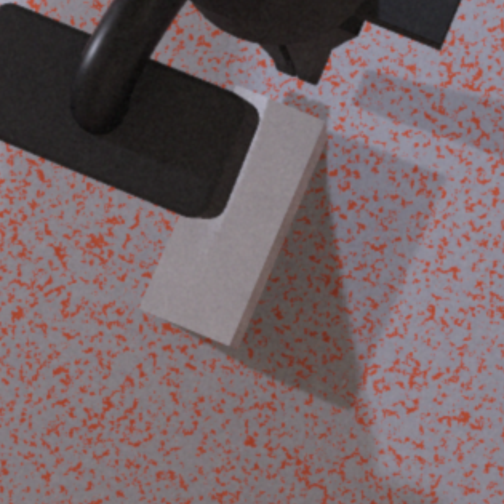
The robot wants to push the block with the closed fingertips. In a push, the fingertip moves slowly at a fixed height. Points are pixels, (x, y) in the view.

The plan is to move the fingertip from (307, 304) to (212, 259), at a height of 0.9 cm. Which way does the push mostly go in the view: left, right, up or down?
left

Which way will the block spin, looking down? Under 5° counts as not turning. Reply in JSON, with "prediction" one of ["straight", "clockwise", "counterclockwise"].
{"prediction": "clockwise"}
